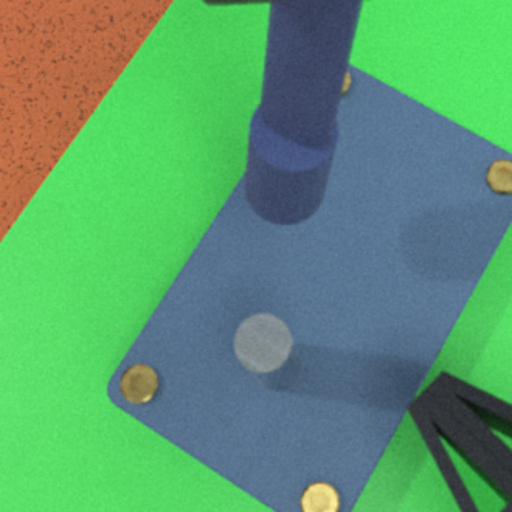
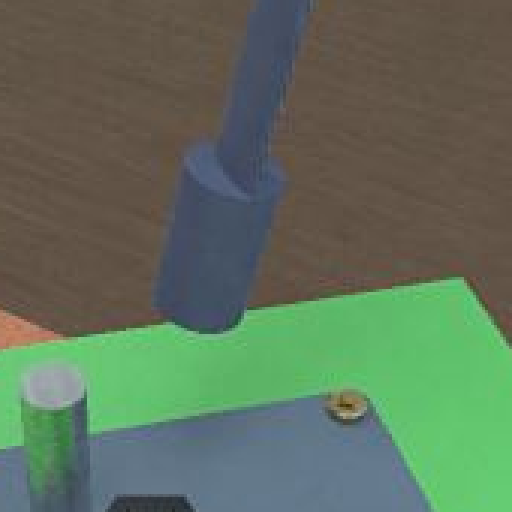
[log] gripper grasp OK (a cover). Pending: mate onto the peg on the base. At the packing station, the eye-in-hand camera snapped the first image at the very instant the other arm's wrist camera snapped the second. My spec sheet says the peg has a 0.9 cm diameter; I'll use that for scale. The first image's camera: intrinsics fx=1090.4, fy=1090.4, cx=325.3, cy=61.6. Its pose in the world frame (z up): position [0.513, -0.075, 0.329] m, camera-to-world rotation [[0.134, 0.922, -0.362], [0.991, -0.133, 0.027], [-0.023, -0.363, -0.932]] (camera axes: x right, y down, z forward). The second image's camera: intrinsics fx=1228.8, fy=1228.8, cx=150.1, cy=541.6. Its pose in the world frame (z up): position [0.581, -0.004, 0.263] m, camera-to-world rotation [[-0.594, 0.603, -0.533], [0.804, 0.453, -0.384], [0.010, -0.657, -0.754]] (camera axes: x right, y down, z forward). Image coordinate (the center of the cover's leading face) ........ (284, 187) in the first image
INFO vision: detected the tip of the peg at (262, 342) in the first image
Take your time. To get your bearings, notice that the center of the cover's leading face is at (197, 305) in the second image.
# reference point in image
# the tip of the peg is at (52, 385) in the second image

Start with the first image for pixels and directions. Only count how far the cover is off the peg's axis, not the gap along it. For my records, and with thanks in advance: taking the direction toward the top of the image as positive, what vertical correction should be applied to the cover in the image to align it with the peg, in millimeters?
-24.5 mm
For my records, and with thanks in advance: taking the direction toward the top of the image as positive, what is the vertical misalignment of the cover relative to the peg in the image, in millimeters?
+24.5 mm
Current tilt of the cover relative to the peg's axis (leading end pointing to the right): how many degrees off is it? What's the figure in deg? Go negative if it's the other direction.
-6.9
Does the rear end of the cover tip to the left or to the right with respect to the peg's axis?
Right
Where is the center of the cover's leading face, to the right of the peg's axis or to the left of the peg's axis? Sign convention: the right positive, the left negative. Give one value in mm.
3.2
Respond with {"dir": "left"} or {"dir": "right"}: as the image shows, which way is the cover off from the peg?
{"dir": "right"}
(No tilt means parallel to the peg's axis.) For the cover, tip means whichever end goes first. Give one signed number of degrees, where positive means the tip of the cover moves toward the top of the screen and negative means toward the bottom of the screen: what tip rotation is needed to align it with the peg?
8.3
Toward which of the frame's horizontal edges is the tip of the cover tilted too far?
Toward the bottom edge
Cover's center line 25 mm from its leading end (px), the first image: (295, 119)
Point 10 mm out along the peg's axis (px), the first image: (257, 334)
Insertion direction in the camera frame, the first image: [0.02, 0.36, 0.93]
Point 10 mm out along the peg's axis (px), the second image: (48, 325)
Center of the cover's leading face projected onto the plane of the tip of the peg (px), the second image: (196, 313)
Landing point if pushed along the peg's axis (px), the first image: (285, 189)
